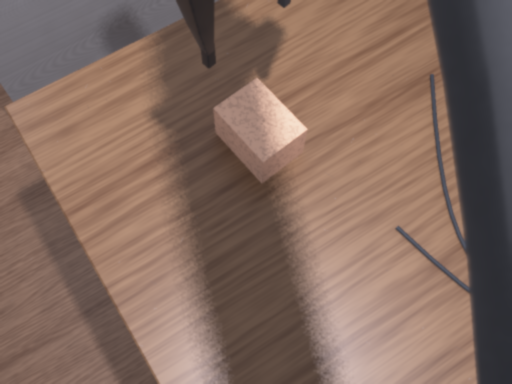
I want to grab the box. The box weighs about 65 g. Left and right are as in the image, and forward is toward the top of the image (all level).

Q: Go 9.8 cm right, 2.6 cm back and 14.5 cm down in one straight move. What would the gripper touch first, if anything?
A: Nothing
